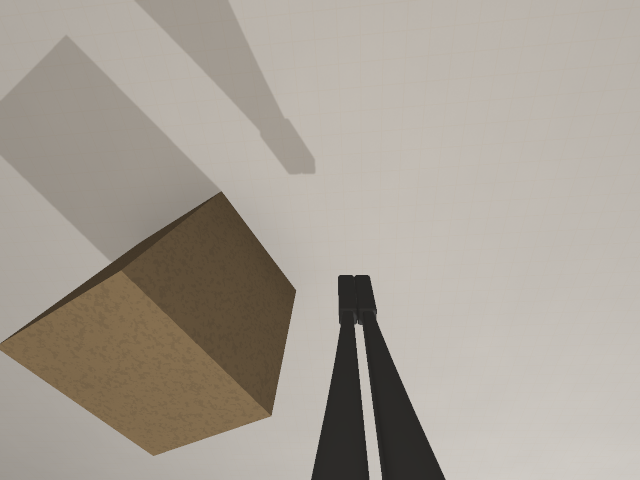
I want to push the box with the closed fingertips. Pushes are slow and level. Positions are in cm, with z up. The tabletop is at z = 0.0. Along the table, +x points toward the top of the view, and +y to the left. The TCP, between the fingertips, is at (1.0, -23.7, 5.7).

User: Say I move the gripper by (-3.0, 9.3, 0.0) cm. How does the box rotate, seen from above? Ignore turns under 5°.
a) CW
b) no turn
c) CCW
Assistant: b

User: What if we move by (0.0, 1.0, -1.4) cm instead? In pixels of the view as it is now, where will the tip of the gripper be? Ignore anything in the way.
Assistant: (333, 266)

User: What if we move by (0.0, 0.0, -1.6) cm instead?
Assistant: (351, 264)

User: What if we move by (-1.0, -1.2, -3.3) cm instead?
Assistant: (369, 264)

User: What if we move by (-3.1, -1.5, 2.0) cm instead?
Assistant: (385, 361)

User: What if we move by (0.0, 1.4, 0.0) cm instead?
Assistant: (325, 281)

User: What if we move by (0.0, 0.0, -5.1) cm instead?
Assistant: (348, 237)

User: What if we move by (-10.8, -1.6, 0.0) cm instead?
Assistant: (368, 418)
